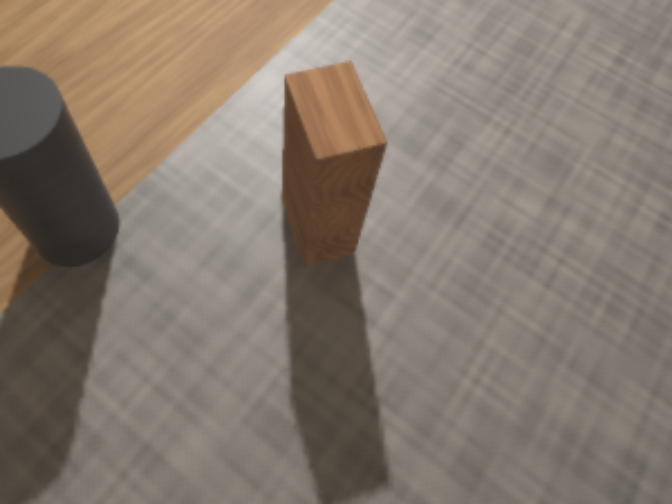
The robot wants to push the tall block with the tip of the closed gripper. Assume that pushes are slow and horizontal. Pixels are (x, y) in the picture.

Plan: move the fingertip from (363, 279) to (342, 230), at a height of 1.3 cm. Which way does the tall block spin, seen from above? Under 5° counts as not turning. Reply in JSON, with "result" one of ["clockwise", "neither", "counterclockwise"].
{"result": "counterclockwise"}
